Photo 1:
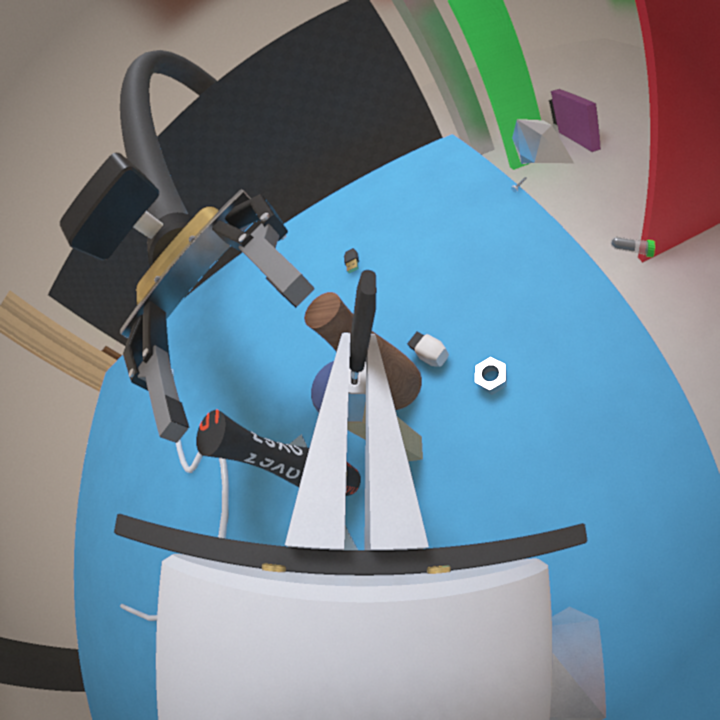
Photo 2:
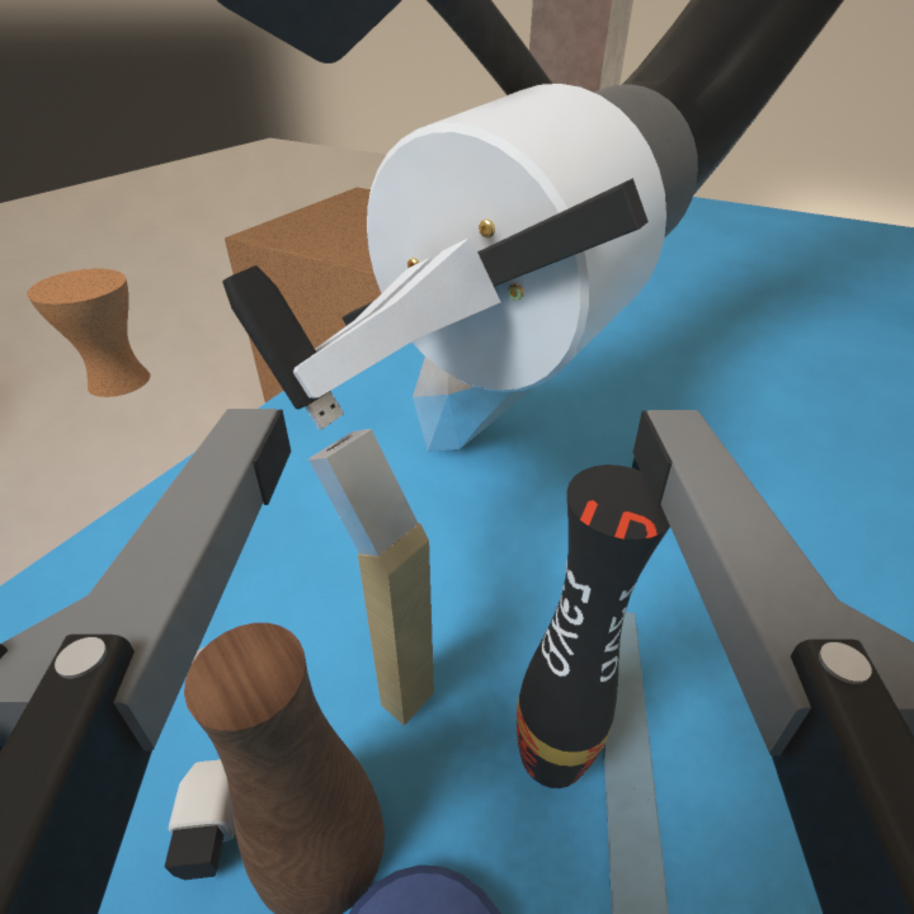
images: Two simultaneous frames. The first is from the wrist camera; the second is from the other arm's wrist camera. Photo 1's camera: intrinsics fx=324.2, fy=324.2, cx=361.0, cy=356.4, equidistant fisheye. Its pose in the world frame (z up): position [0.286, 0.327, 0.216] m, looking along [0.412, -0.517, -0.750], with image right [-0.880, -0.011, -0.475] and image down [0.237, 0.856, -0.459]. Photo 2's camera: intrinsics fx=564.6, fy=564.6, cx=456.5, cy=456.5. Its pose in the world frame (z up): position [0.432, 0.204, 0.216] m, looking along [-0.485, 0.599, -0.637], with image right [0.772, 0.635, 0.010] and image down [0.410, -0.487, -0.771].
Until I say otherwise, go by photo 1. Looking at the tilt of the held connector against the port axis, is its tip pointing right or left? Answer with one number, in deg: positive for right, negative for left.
-2.3
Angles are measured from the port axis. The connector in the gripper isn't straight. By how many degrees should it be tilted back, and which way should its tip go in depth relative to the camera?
3.8°, tip away from the camera
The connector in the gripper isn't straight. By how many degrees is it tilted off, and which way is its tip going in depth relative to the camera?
3.8°, tip toward the camera
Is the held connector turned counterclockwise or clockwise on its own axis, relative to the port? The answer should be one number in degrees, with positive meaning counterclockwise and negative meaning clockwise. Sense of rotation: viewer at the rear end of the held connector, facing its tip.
0.0
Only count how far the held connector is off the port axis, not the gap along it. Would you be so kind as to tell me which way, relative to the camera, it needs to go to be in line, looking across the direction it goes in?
Away from the camera
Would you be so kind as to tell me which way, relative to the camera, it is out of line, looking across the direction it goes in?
Toward the camera
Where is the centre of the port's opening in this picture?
(354, 374)
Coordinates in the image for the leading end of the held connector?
(354, 369)
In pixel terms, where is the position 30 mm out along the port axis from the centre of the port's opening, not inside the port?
(358, 324)
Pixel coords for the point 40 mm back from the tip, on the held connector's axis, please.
(368, 282)
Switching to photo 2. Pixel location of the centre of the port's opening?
(339, 443)
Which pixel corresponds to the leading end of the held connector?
(332, 421)
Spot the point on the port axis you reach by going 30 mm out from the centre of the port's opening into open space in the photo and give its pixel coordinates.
(282, 332)
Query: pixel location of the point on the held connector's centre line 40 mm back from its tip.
(240, 274)
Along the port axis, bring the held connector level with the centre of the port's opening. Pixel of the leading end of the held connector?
(342, 441)
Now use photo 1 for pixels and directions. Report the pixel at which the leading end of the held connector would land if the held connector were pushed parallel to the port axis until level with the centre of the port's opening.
(354, 376)
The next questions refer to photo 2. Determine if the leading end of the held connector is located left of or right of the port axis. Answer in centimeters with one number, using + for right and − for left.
0.08
